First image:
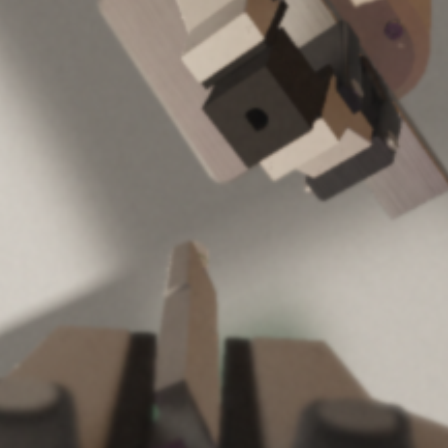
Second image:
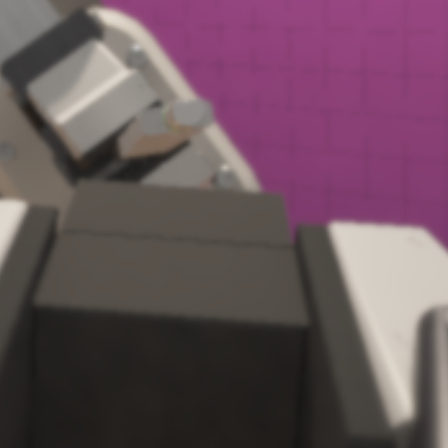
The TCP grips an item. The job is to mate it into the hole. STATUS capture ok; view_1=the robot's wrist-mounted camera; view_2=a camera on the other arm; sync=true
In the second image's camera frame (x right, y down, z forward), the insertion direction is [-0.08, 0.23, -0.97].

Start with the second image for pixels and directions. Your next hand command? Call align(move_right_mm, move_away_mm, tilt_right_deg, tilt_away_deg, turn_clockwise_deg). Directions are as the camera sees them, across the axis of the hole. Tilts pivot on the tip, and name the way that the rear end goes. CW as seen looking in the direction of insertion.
align(0.0, 1.9, 7, -21, -12)
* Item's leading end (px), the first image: [195, 254]
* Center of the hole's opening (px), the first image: [256, 119]
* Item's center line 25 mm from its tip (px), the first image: [192, 303]
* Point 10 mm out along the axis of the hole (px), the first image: [247, 141]
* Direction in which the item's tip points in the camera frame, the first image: [0.05, -0.24, 0.97]
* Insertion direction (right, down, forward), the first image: [0.24, -0.52, 0.82]
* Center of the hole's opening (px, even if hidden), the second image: [174, 280]
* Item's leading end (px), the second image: [188, 109]
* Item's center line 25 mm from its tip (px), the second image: [165, 127]
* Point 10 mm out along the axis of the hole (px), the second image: [178, 236]
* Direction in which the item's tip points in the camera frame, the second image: [0.06, -0.11, -0.99]
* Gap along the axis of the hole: 4.84 cm
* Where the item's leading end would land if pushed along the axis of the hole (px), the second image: [176, 258]
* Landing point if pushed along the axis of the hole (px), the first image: [248, 124]
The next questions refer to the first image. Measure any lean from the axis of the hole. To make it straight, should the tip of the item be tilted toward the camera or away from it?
The tip should be tilted 21° toward the camera.
